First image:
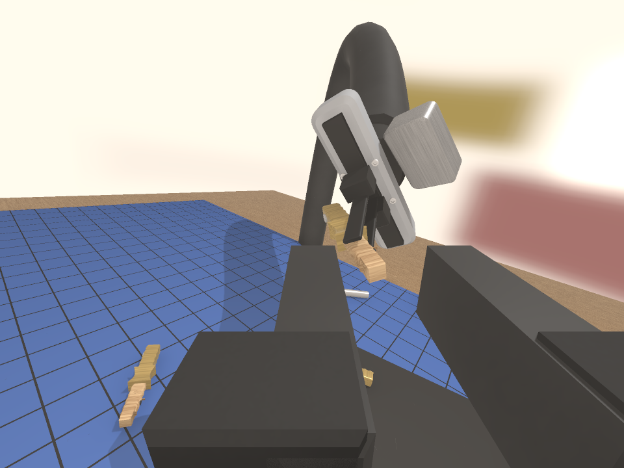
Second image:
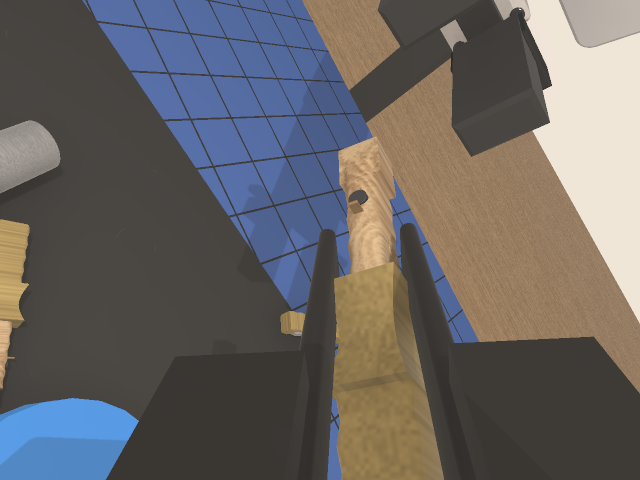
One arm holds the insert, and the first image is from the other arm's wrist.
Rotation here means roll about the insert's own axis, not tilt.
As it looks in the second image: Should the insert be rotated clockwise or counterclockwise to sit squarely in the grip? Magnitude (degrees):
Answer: 20° clockwise
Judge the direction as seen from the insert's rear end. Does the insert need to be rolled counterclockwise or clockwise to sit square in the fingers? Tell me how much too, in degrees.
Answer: 20° clockwise
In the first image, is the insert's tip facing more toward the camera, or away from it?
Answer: Toward
